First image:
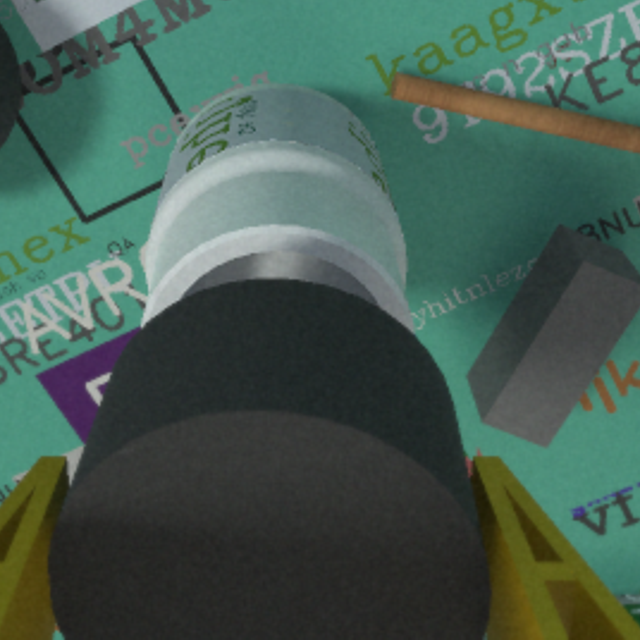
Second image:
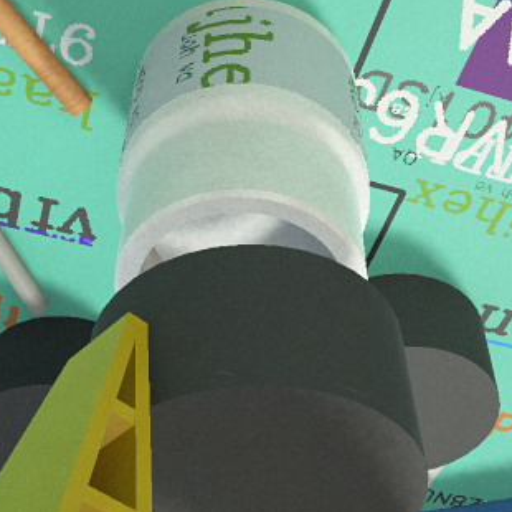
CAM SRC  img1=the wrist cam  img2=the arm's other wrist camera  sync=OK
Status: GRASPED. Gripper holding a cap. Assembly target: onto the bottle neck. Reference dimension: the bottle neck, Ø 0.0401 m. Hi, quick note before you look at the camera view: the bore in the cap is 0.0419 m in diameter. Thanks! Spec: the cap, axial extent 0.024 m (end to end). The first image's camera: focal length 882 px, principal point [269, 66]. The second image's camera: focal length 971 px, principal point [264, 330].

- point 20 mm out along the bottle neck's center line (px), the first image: [278, 451]
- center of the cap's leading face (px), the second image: [246, 359]

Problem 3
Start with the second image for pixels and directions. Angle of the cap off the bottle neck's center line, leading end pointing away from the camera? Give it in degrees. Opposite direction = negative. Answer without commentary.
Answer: -2

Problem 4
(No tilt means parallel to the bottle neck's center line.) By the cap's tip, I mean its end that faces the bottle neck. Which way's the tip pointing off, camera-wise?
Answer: Toward the camera.

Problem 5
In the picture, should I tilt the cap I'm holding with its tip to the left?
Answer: No
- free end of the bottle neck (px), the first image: [277, 352]
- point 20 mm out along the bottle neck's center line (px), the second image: [238, 389]

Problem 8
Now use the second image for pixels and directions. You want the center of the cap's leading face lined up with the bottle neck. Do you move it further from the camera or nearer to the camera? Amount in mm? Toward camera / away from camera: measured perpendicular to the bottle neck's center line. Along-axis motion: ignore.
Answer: further, 1 mm
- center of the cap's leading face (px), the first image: [277, 433]
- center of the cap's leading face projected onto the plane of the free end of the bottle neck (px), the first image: [276, 361]
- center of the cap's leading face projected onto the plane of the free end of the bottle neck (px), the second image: [247, 290]
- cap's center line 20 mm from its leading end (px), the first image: [268, 563]
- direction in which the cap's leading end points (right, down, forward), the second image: [-0.04, -0.73, 0.68]
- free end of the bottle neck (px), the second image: [241, 295]
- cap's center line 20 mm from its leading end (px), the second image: [251, 472]
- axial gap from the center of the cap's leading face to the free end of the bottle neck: 15 mm
